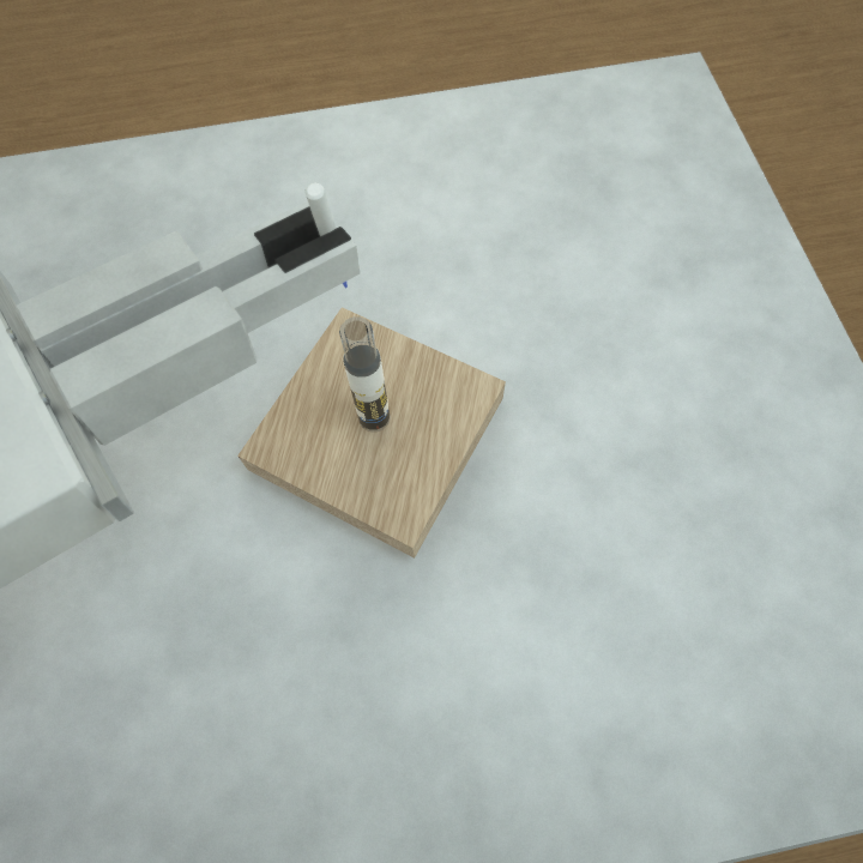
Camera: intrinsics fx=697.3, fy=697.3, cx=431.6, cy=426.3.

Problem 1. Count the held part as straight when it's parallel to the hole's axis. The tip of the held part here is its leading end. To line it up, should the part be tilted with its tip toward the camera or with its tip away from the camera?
Tilt it 8° with its tip toward the camera.
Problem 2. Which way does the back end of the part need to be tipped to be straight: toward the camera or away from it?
The back end needs to be tipped away from the camera.
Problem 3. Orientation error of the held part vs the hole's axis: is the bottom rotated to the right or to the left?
right
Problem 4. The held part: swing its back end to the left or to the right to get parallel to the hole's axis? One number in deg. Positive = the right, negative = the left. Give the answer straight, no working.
3
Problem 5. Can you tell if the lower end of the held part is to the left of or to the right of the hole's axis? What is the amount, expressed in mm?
0.3 mm left
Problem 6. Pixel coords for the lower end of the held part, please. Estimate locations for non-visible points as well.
(346, 286)
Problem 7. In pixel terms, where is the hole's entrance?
(355, 330)
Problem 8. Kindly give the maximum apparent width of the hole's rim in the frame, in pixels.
24
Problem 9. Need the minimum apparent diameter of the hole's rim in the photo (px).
20
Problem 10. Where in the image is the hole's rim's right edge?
(367, 328)
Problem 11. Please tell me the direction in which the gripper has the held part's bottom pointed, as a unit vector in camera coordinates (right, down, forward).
[0.03, 0.27, 0.96]
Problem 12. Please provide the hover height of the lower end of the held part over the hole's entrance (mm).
38.6
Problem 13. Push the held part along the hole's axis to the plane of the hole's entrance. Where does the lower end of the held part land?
(355, 330)
